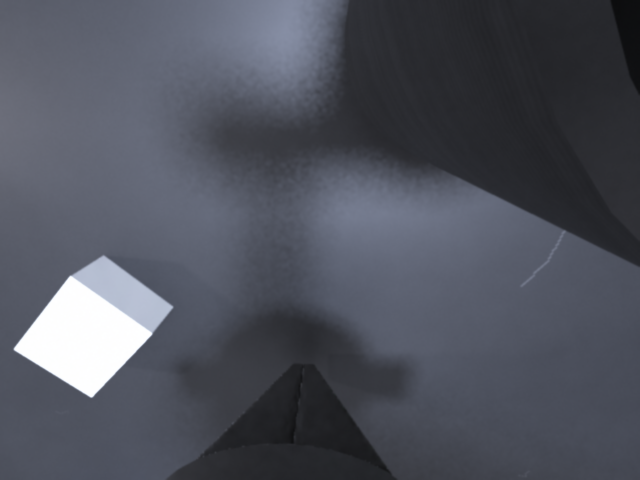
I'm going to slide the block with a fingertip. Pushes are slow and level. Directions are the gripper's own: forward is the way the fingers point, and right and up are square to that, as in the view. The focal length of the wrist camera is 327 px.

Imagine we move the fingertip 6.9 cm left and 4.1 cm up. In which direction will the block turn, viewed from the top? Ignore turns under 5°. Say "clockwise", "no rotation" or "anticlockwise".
anticlockwise

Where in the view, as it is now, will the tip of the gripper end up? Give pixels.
[106, 286]

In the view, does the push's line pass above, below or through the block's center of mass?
Above it
